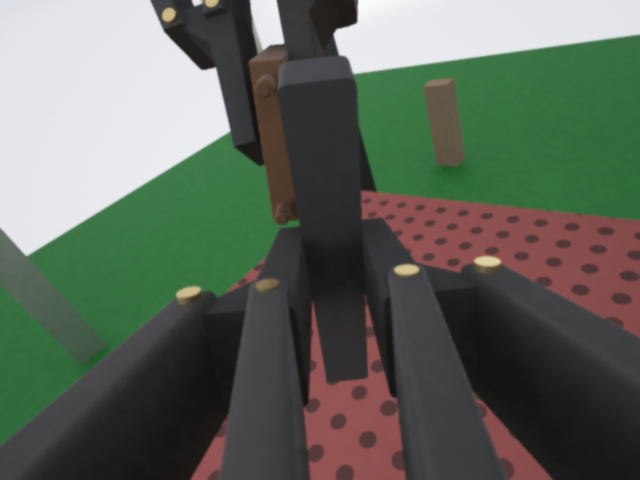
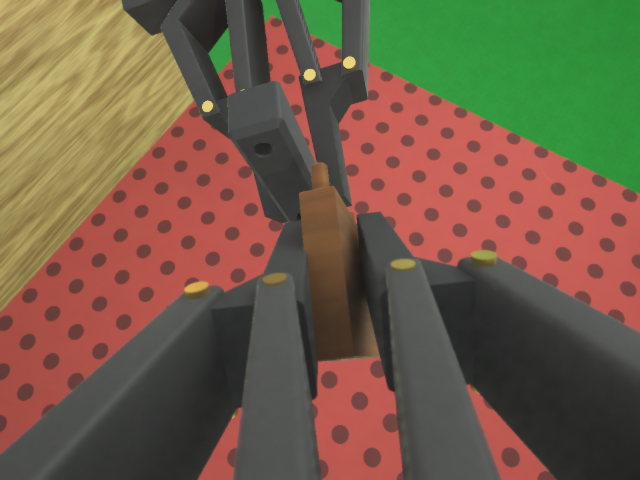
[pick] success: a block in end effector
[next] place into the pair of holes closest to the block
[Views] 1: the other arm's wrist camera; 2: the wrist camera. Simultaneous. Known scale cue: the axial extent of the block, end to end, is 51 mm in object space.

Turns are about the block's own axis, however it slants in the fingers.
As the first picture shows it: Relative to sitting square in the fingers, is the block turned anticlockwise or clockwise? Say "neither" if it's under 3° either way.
Clockwise

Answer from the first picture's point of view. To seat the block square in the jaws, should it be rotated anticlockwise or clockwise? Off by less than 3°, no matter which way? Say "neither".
Anticlockwise

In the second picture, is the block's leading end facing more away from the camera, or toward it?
Away

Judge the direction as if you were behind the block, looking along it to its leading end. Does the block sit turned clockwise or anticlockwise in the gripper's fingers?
Anticlockwise

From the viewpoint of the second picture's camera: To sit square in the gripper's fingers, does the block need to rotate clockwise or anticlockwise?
Clockwise
